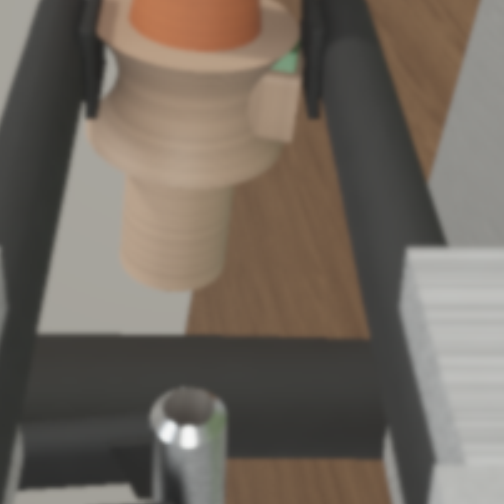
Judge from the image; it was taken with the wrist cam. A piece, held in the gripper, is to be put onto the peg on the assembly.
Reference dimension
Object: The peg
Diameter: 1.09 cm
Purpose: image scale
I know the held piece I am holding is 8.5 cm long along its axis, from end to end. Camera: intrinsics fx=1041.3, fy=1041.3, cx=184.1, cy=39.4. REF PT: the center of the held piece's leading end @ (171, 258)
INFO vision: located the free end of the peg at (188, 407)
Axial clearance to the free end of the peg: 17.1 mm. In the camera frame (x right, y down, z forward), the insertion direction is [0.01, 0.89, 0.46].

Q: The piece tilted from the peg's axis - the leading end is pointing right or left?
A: left

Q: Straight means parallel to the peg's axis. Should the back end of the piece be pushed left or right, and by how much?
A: Left, 5°

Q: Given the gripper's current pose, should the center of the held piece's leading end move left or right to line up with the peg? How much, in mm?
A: 2 mm right

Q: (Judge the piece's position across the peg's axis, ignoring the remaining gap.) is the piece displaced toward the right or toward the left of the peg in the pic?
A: toward the left

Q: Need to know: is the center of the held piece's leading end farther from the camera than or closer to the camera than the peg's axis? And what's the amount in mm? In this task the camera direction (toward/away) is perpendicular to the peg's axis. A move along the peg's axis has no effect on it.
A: 13 mm farther

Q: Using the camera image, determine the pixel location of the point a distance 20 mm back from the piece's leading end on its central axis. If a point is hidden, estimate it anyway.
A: (183, 144)

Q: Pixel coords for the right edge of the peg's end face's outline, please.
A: (214, 407)

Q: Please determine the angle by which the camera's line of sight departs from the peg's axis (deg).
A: 43

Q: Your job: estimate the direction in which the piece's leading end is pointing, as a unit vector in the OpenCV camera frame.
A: [-0.08, 0.89, 0.45]

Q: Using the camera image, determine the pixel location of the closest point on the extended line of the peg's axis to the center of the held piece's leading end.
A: (187, 316)

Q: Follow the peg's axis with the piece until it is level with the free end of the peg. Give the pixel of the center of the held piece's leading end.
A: (173, 345)
